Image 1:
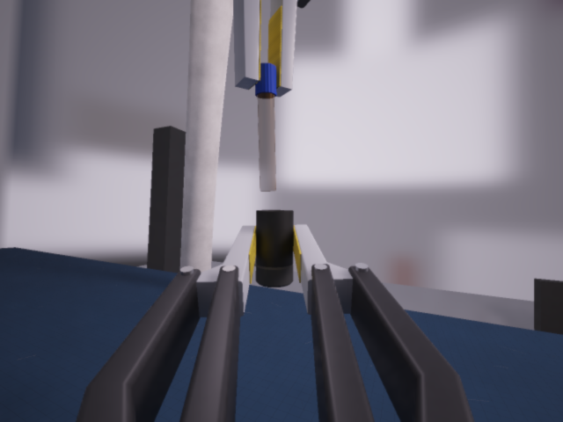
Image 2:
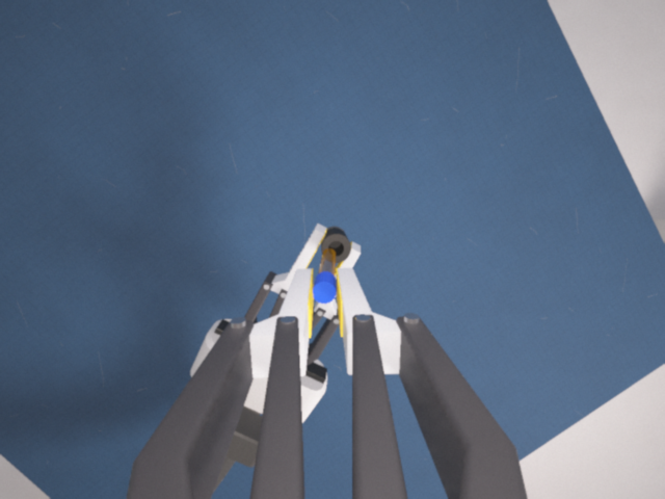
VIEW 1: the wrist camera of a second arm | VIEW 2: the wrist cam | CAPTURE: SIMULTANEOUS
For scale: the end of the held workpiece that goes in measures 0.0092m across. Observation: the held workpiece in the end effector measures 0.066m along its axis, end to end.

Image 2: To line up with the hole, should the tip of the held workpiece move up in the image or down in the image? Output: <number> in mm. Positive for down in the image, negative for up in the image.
-1.7
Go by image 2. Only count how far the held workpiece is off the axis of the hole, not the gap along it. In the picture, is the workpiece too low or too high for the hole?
It's too low in the picture.
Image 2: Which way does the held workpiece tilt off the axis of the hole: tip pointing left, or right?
right
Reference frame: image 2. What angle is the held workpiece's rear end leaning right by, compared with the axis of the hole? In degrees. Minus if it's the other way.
-3
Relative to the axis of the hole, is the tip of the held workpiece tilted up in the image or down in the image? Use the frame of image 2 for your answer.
up
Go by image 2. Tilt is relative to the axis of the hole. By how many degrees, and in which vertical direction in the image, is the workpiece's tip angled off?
3° up
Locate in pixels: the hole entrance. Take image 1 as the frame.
(274, 210)
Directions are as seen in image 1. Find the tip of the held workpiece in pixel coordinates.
(268, 191)
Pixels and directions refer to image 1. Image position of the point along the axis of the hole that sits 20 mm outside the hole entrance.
(275, 175)
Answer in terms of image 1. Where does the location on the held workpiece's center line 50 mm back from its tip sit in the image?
(265, 99)
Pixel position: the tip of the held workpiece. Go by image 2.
(329, 254)
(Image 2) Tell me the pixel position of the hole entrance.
(336, 248)
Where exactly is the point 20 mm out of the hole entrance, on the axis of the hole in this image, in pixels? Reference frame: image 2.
(337, 254)
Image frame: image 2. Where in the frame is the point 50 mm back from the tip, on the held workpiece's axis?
(325, 280)
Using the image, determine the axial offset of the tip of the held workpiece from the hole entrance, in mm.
10.6 mm
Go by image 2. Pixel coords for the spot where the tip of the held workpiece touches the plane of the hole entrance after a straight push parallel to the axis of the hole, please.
(328, 251)
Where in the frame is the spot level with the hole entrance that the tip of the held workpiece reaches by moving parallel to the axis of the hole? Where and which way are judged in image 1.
(267, 210)
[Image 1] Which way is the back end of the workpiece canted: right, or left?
It's canted left.
